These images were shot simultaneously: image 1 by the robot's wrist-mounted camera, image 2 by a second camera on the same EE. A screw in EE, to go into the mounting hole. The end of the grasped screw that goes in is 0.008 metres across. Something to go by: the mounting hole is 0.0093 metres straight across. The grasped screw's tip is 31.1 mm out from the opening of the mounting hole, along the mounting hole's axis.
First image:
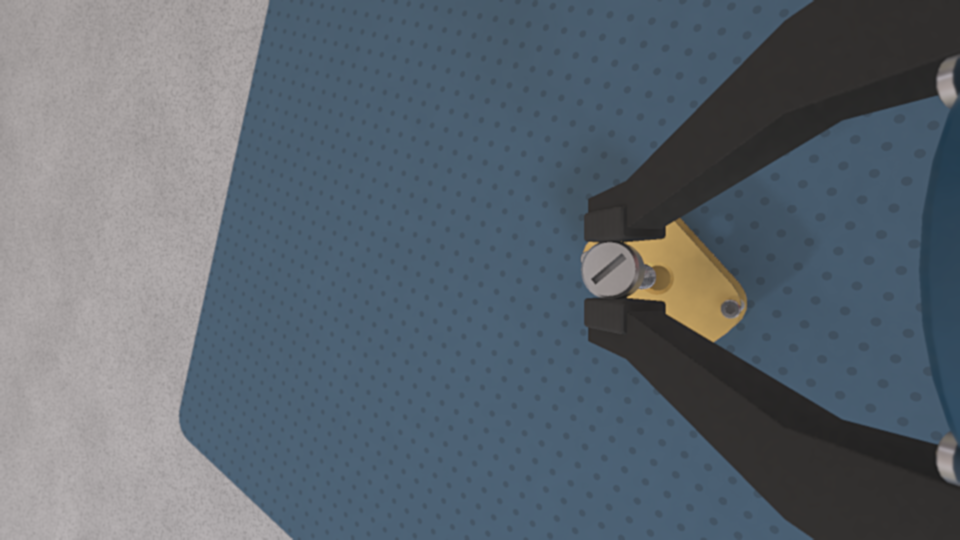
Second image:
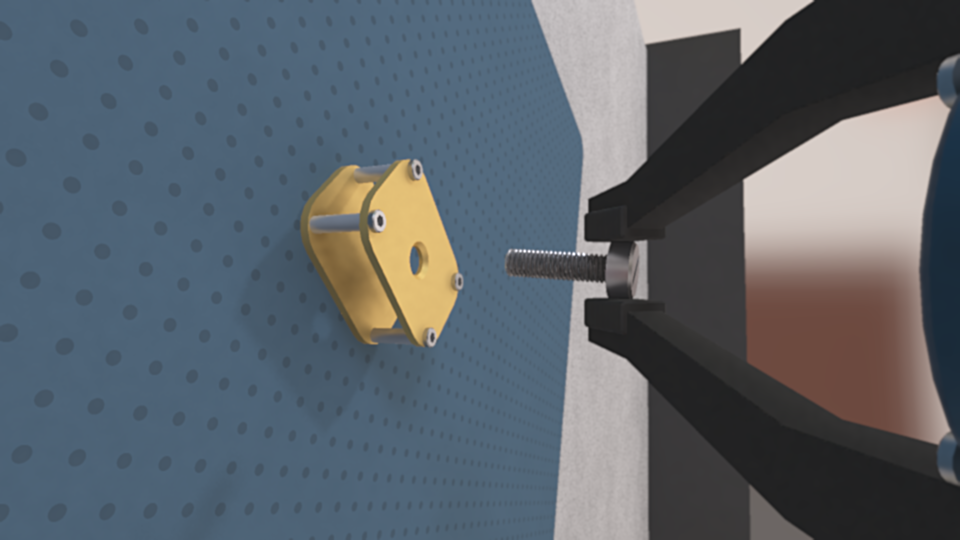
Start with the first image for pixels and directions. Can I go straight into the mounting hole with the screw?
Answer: No. Tilt the screw's back end 5 deg toward the bottom of the picture, pivoting on its tip. Move the screw 3 mm to the left and 1 mm toward the bottom of the picture. Then guide it straight in.
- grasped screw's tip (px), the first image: (643, 276)
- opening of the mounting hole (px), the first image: (656, 278)
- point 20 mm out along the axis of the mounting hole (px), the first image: (642, 279)
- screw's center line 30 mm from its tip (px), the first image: (614, 270)
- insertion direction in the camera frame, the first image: [0.52, -0.01, 0.86]
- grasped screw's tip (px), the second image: (509, 262)
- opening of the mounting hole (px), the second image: (419, 260)
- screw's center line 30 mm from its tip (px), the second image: (616, 269)
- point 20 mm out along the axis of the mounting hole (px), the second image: (478, 259)
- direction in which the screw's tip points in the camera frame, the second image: [-0.92, -0.07, 0.40]
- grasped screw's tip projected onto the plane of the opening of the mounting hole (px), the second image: (414, 264)
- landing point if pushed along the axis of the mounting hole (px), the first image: (665, 274)
